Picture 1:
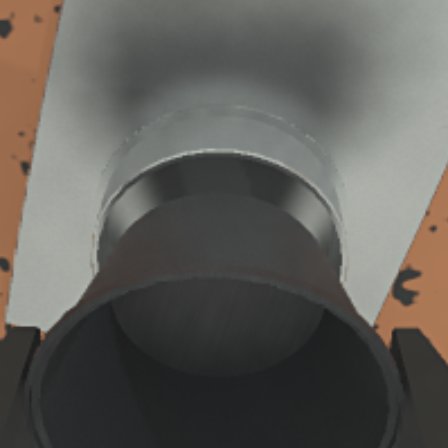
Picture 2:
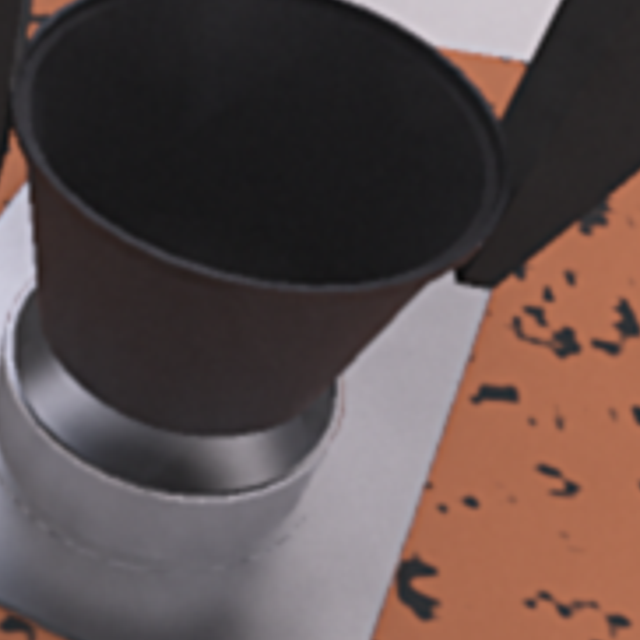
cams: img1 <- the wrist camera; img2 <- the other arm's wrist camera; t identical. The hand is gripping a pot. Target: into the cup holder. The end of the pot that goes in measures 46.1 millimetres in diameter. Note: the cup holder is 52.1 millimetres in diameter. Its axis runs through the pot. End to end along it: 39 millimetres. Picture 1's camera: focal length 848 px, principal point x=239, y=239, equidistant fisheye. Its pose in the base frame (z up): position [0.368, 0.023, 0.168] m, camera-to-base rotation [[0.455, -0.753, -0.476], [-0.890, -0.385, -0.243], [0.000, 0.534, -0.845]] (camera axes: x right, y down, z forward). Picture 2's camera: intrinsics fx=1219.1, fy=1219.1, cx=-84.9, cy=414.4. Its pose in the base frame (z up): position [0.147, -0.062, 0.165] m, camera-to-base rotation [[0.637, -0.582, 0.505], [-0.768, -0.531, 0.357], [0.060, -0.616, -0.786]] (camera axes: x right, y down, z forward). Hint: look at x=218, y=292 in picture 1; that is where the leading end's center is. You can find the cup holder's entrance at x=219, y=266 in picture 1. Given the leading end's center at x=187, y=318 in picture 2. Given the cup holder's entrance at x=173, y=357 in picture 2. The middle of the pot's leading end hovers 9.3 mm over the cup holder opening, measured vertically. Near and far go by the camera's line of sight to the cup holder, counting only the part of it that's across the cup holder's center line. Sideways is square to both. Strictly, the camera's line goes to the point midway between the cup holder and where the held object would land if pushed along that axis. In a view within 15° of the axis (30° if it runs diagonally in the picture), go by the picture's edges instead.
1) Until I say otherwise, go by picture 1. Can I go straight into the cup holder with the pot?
Yes. It's lined up and straight, so guide it straight in.
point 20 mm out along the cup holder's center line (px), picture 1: x=217, y=324
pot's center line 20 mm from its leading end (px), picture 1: x=216, y=356
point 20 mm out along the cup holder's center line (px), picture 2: x=204, y=268
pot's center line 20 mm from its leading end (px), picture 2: x=220, y=222
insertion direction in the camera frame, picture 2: [-0.06, 0.62, 0.79]
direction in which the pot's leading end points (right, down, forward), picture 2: [-0.06, 0.62, 0.79]
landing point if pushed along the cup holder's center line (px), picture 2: x=173, y=357
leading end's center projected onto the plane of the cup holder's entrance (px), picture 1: x=219, y=266
